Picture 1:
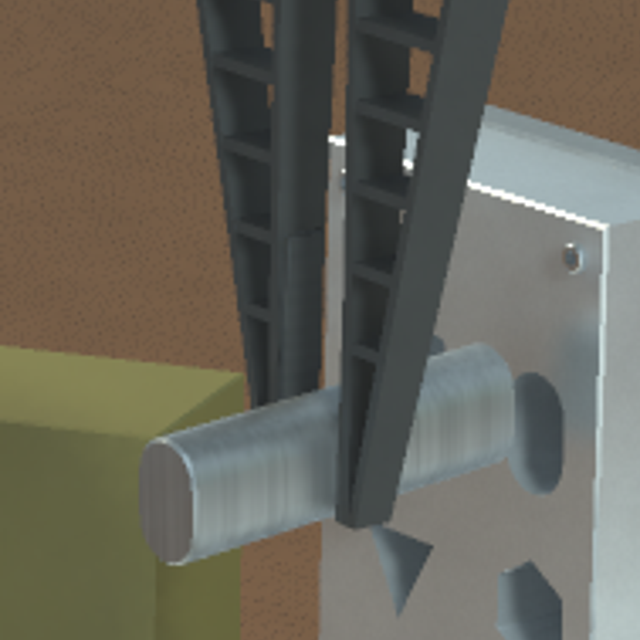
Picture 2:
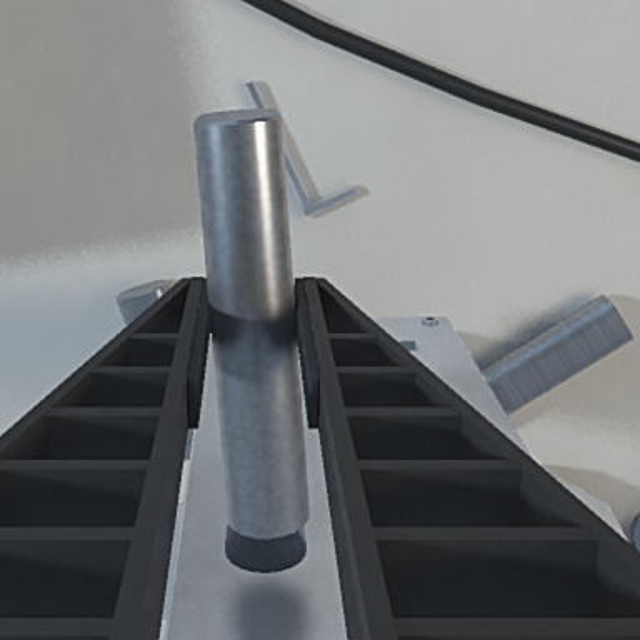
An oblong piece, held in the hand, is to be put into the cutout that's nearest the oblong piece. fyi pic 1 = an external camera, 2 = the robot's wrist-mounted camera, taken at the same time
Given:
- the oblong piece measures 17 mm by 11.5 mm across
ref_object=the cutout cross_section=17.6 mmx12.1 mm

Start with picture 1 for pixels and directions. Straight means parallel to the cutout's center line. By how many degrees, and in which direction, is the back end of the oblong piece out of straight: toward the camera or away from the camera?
2°, toward the camera
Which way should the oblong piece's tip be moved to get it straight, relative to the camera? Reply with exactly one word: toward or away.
toward
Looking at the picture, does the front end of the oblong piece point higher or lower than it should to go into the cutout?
higher
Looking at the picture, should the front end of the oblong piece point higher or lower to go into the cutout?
lower
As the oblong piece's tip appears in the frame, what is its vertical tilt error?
Tip tilted up
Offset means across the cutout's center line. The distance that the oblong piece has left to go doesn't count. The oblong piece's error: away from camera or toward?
Toward the camera.
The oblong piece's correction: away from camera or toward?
Away from the camera.
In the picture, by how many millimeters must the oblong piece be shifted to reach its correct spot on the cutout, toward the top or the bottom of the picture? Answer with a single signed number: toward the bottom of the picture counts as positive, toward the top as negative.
+5.7 mm
